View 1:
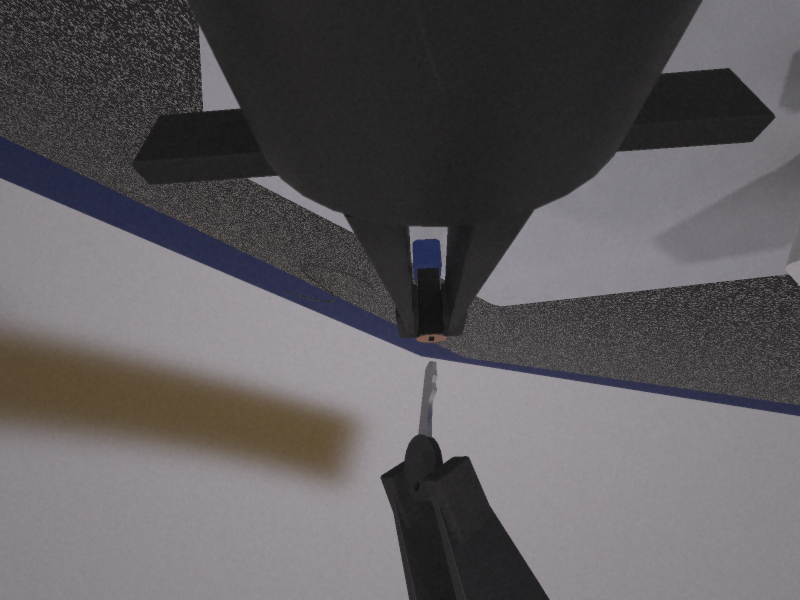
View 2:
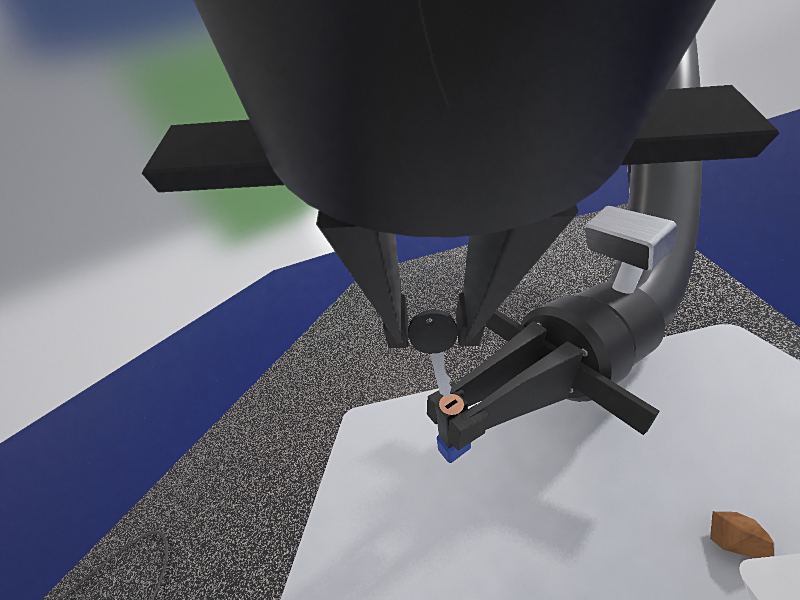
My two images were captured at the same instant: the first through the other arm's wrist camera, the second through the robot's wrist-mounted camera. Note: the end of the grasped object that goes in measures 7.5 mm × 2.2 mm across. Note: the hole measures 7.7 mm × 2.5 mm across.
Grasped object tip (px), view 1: (432, 361)
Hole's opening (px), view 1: (431, 338)
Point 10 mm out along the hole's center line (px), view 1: (432, 361)
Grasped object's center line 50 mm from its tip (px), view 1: (419, 490)
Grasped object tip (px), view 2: (447, 394)
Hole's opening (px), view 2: (451, 404)
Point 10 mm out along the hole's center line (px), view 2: (450, 392)
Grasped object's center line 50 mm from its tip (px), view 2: (429, 317)
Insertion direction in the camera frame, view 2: [0.13, 0.80, 0.59]
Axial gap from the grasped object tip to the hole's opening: 9.8 mm
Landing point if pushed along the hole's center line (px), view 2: (448, 406)
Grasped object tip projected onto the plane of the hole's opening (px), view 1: (431, 339)
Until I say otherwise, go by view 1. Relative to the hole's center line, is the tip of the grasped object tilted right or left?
Right
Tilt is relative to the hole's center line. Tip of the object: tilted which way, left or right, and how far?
9° to the right
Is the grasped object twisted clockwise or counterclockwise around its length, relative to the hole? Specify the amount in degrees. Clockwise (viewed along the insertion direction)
Clockwise, 33°
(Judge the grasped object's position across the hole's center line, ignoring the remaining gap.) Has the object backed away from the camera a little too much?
Yes
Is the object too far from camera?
Yes
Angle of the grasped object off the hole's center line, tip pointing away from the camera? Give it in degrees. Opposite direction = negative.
-1
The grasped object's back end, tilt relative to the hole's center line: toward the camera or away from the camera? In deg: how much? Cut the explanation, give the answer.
Away, 1°
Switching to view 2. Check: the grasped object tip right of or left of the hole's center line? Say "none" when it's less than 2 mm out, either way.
none
